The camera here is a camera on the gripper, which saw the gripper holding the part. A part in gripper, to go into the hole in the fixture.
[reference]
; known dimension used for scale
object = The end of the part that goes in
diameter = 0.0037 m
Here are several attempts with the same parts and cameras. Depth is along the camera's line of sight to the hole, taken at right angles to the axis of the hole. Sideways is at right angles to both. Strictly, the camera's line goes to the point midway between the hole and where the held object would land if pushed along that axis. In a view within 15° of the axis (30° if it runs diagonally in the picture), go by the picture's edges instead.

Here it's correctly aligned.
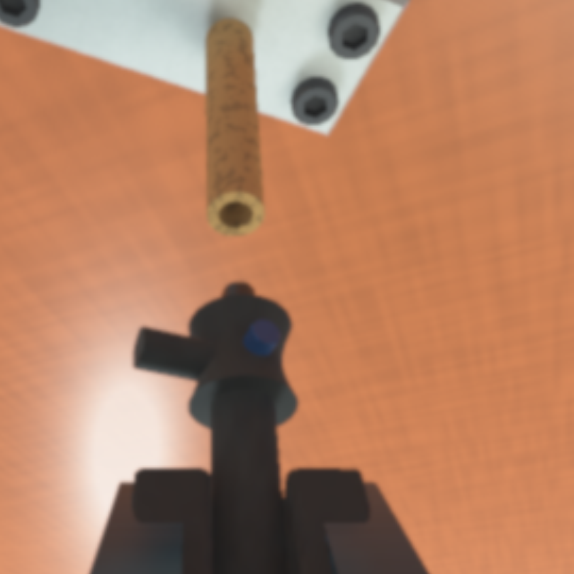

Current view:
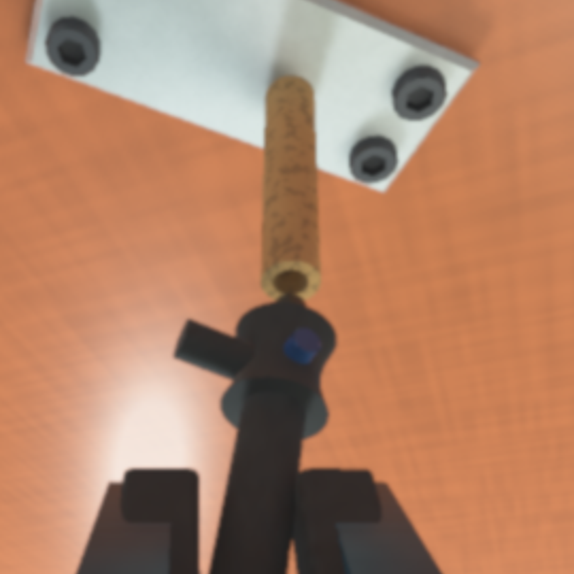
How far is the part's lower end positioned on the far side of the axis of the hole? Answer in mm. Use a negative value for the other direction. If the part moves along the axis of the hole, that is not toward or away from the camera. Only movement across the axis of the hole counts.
0.0

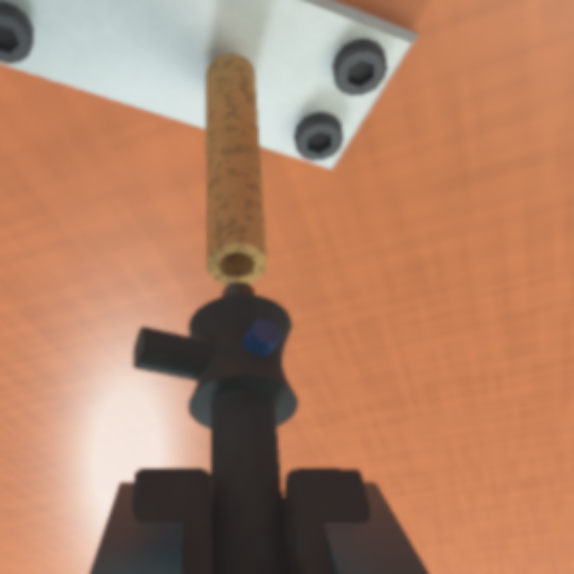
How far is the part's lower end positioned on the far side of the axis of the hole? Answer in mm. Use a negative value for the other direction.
-0.1

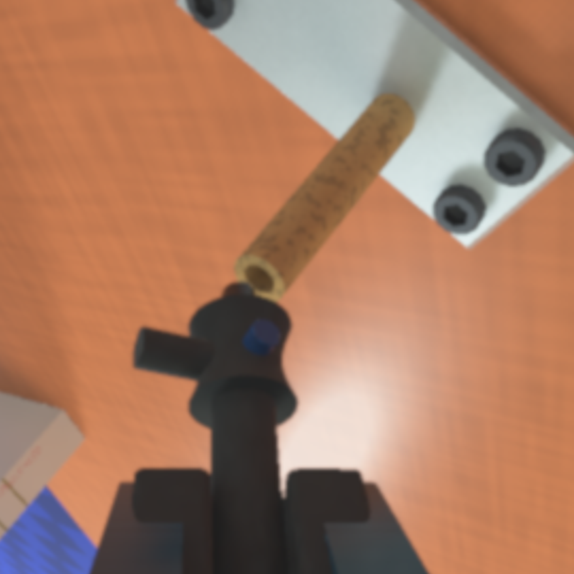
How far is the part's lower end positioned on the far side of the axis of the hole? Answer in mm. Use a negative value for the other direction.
-2.5

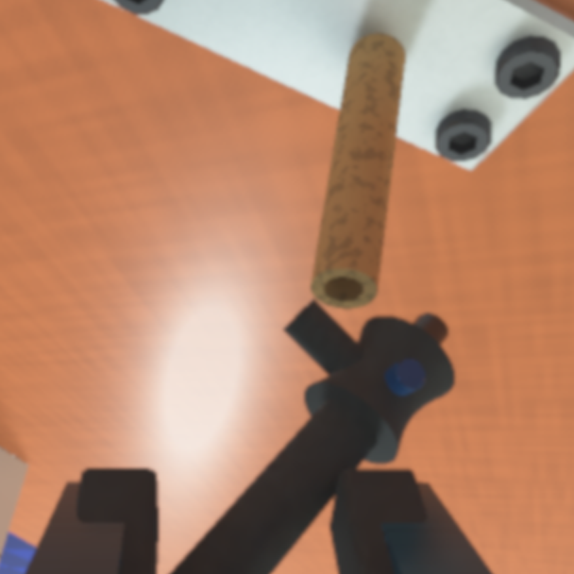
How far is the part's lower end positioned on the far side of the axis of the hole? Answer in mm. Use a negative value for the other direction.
3.8

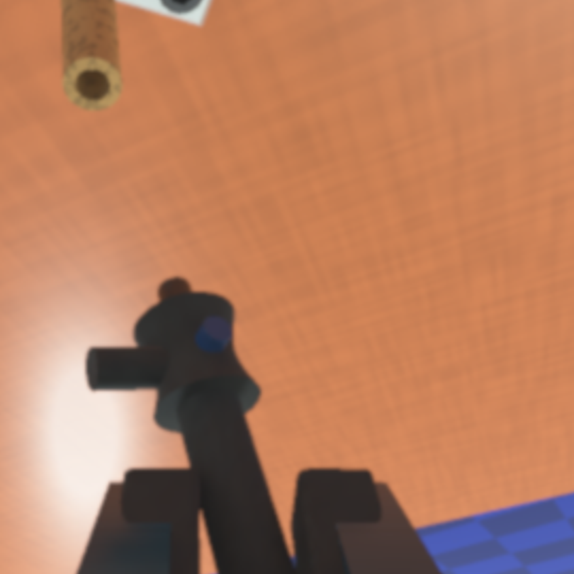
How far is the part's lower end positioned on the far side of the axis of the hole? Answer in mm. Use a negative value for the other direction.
5.4
